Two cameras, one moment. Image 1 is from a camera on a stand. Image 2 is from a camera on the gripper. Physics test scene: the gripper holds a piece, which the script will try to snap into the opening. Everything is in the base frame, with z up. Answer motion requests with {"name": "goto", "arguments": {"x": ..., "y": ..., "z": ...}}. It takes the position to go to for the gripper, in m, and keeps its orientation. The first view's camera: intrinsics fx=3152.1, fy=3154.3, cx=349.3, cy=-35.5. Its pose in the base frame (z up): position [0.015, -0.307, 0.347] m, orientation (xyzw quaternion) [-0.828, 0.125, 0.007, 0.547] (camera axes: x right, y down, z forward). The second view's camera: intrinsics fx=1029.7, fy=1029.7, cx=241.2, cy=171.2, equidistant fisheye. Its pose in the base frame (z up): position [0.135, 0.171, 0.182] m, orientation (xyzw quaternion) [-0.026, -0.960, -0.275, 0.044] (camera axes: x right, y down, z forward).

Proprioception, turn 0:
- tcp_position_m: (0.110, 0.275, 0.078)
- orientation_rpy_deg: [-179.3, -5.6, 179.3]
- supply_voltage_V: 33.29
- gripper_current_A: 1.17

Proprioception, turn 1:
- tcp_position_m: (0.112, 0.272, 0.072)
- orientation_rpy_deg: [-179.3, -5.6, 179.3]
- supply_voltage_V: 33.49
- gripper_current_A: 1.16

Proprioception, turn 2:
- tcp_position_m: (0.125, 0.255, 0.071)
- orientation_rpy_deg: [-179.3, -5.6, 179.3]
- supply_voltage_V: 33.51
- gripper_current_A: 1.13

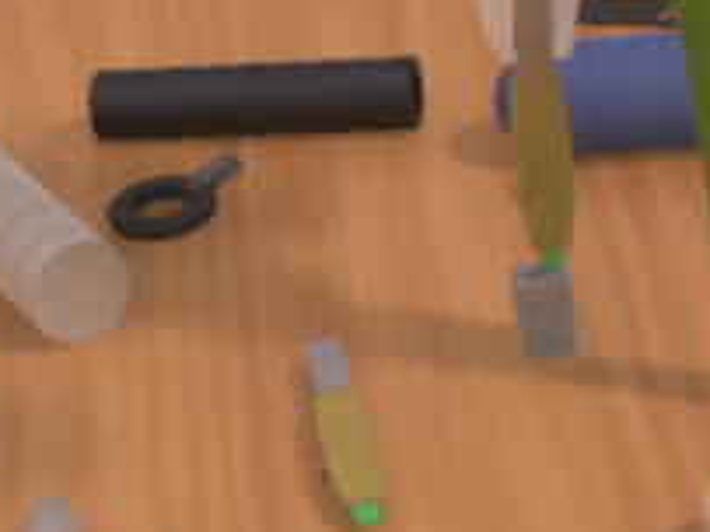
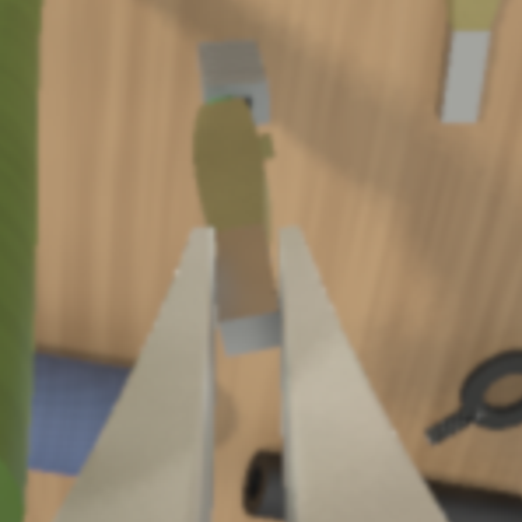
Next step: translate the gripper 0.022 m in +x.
{"name": "goto", "arguments": {"x": 0.147, "y": 0.255, "z": 0.071}}
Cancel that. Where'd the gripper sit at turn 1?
(0.112, 0.272, 0.072)
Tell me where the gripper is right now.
(0.125, 0.255, 0.071)
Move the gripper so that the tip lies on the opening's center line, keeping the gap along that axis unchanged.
{"name": "goto", "arguments": {"x": 0.122, "y": 0.257, "z": 0.071}}
